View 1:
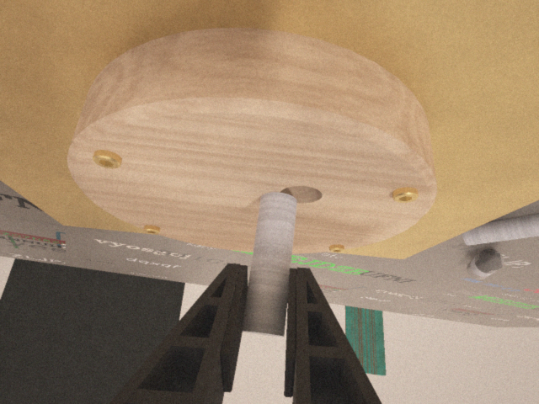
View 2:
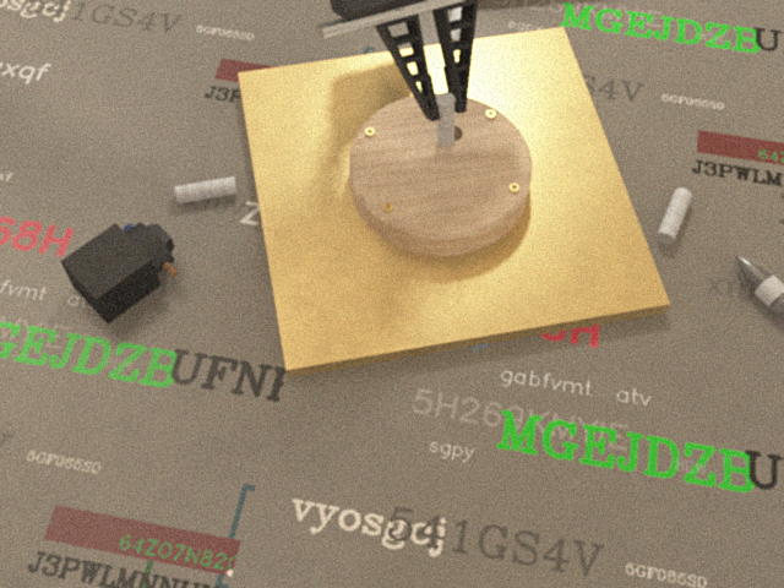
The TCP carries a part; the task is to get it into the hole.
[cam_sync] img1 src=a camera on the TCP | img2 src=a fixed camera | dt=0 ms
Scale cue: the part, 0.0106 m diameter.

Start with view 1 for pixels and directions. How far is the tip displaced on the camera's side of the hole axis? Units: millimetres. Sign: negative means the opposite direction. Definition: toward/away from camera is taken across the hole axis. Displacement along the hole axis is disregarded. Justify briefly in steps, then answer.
View 1: tip at (278, 200), hole at (300, 195)
View 2: tip at (445, 140), hole at (453, 133)
Let g be the gap along the axis, d the offset away from view 1's camera, and s the offset to the right in view 1
s ≈ -6.2 mm
In view 1 it looks 1.7 mm out along the axis: 0.91 g + 0.4 d + 0.01 s = 1.7
In view 2 it looks -4.2 mm out along the axis: 0.64 g - 0.69 d + 0.34 s = -4.2
Solving: g = 0.4 mm, d = 3.4 mm
Answer: -3.4

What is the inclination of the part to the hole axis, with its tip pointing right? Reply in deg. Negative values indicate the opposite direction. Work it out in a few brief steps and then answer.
Tip at (278, 200)
30 mm back along its center line: (266, 306)
If it were straight, that would be at (272, 307)
The difference has a component of 5.9 px left
At about 3.9 px/mm, that's 5.9 / 3.9 = 1.5 mm
Its back end leans asin(1.5 / 30) = 3° that way, so its tip points right
Answer: 3

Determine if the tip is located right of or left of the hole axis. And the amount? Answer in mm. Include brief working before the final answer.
Tip at (278, 200), hole at (300, 195)
Gap along the axis ≈ 0.4 mm
Pushed straight in, it lands at (278, 198)
Its miss has a component of 21.7 px left
Scale that way ≈ 3.5 px/mm
Offset = 21.7 / 3.5 = 6.2 mm
Answer: 6.2 mm left
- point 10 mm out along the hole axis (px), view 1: (299, 228)
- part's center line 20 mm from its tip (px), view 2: (445, 118)
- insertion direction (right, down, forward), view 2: [-0.01, 0.51, 0.86]
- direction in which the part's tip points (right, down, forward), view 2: [0.05, 0.51, 0.86]
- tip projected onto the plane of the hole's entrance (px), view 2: (445, 140)
